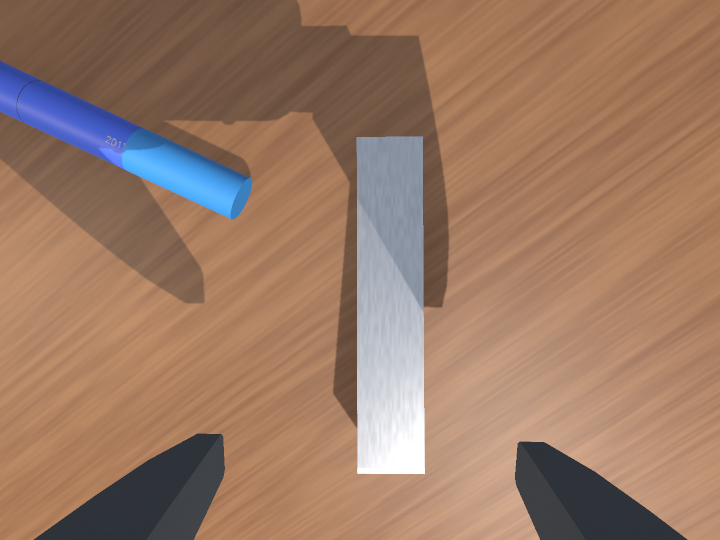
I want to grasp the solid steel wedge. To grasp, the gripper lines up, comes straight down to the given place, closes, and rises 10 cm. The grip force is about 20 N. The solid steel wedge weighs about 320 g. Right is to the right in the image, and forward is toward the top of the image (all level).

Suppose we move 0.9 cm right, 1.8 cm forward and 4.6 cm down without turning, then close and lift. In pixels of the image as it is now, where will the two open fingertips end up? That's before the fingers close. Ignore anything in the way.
(285, 338) and (501, 342)

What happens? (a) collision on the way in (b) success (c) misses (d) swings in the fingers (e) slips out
b
